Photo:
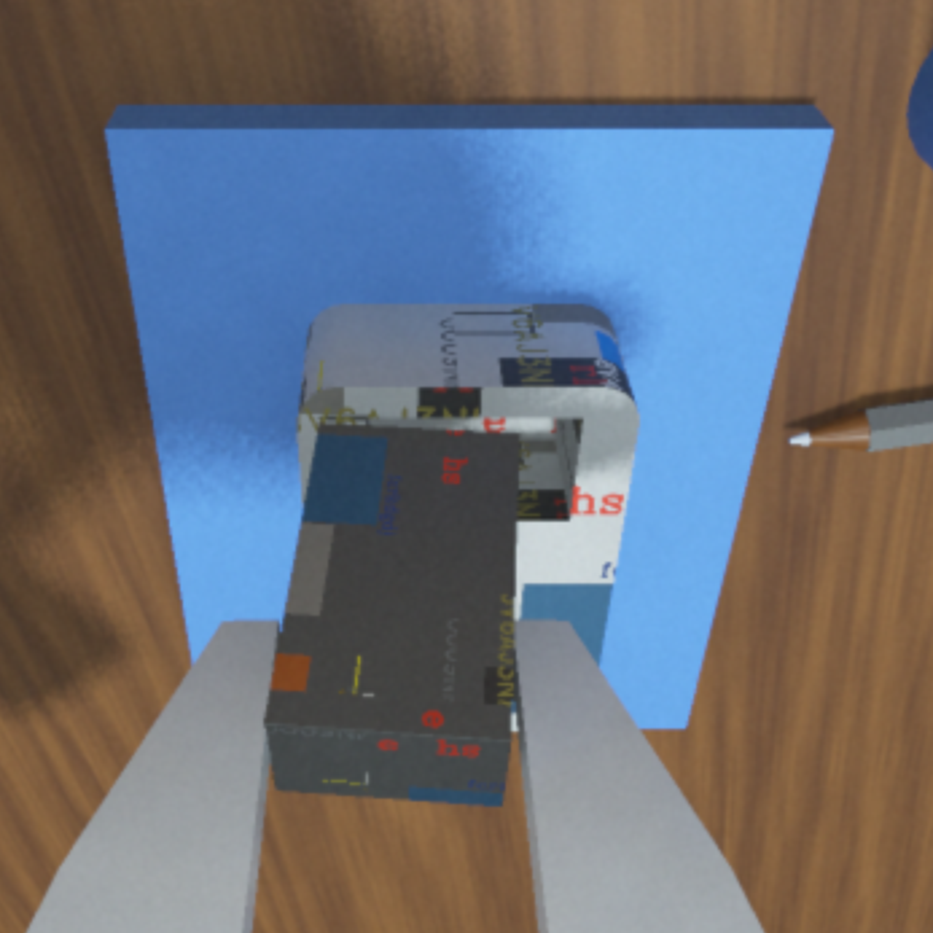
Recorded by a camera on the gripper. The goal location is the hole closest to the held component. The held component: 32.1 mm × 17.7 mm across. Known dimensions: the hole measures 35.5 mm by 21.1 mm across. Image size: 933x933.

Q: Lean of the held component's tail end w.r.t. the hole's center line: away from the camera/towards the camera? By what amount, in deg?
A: away, 10°

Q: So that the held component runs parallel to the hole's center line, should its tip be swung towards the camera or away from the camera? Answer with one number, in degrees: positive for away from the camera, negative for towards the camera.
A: 10

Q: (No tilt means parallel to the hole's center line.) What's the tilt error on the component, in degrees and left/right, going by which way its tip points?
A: 6° right

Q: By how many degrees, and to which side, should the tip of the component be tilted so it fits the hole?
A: 6° to the left

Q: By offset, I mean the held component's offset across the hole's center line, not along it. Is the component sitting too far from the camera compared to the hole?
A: No

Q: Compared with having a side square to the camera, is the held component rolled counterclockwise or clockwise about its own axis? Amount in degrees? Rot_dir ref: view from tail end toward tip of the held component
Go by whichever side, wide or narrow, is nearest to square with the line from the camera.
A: counterclockwise, 4°

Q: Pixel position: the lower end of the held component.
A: (418, 466)

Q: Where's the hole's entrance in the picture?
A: (471, 471)

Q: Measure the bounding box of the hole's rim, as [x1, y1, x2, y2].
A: [365, 418, 583, 521]

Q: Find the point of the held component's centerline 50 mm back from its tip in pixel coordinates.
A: (392, 722)

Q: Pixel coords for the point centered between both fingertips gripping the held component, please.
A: (395, 632)

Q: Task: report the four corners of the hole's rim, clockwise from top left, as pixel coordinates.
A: (365, 418), (583, 418), (570, 521), (367, 521)

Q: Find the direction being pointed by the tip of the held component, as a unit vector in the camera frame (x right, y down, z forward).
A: [0.09, -0.78, 0.62]

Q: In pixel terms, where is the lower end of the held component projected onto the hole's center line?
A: (472, 482)
